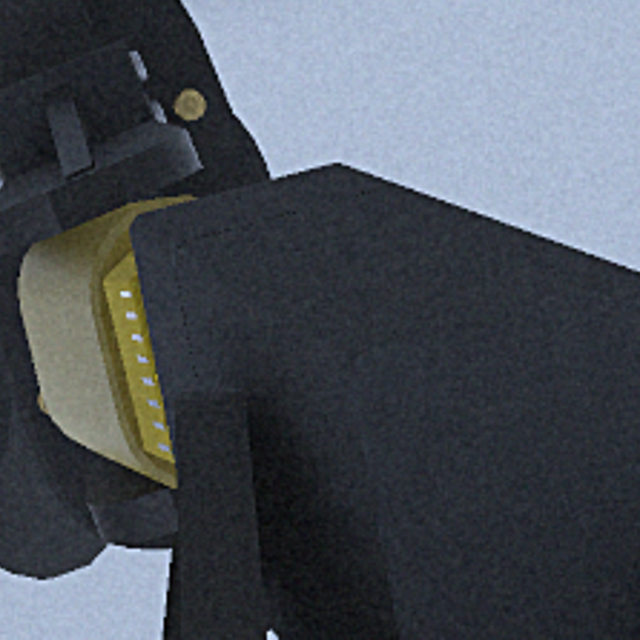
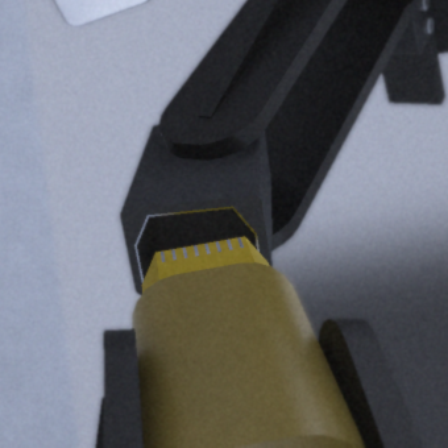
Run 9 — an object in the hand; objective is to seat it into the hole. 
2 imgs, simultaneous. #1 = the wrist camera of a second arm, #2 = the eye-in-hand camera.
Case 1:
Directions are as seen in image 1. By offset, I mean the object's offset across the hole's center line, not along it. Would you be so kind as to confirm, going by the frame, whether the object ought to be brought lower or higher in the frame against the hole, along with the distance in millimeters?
Higher, 2.5 mm
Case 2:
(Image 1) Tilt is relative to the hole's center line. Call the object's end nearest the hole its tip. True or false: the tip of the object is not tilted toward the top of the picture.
False
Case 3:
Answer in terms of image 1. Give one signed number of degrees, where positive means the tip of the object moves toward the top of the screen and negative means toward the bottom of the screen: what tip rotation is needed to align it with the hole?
-11
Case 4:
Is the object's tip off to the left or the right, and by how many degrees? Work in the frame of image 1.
The left, 2°
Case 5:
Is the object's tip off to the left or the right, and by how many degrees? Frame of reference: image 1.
The left, 2°
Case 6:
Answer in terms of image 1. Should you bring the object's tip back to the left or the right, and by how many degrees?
The right, 2°
